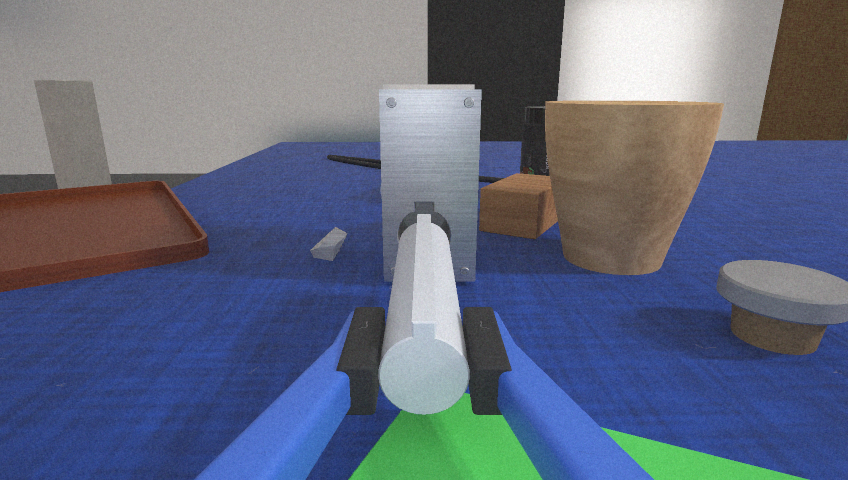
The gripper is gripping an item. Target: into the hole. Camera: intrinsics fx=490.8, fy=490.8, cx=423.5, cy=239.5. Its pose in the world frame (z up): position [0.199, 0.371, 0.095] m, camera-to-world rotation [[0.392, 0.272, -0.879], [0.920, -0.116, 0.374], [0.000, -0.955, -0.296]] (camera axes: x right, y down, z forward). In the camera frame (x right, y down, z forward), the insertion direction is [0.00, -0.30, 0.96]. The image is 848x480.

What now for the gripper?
It's lined up and straight, so guide it straight in.
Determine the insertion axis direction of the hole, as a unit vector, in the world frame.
[-0.92, 0.39, 0.00]
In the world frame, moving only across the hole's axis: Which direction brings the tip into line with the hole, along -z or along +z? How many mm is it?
-z, 1.0 mm
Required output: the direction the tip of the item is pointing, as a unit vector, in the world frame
[-0.92, 0.39, 0.00]
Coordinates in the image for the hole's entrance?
(424, 235)
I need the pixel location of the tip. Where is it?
(424, 245)
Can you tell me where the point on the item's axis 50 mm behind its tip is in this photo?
(424, 289)
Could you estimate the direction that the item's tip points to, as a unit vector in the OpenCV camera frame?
[0.00, -0.30, 0.96]
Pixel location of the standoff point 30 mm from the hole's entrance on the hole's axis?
(424, 255)
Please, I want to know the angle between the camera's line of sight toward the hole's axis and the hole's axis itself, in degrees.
17 deg
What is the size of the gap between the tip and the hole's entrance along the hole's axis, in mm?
19.2 mm
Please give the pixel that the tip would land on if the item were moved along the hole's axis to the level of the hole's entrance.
(423, 233)
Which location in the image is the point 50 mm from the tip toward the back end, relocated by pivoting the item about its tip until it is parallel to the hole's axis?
(424, 289)
